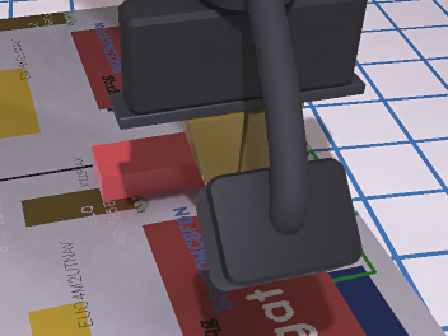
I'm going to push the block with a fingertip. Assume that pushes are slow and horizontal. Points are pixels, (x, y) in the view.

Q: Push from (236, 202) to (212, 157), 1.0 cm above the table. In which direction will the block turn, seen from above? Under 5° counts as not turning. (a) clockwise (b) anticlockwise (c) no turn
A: b
